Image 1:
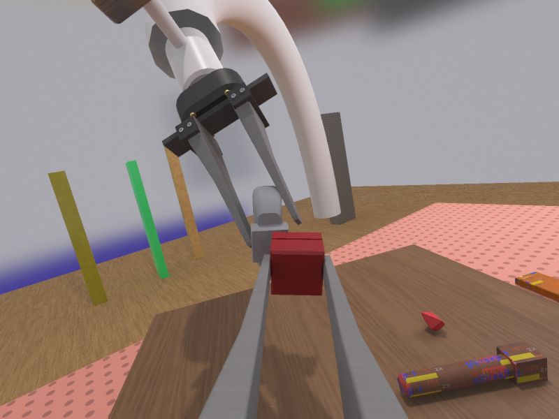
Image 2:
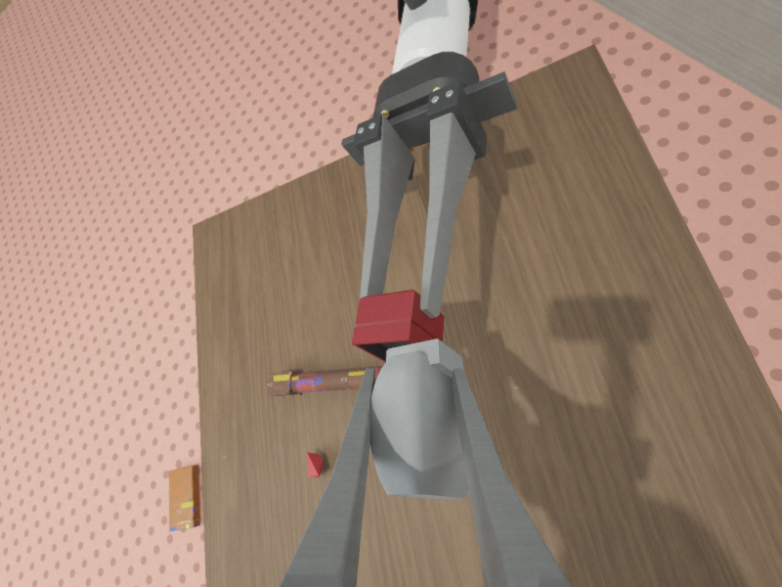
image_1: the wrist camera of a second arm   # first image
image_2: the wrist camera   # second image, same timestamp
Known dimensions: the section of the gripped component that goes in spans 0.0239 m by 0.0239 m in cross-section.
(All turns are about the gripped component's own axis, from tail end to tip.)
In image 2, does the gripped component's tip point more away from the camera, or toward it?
away
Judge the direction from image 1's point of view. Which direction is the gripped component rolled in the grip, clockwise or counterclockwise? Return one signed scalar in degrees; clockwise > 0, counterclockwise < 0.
30
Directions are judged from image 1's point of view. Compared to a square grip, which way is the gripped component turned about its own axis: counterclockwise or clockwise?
clockwise
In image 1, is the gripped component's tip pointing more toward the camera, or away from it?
toward
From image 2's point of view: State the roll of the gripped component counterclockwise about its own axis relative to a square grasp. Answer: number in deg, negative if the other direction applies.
30
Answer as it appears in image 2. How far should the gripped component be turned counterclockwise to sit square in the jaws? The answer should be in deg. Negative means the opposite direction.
-30
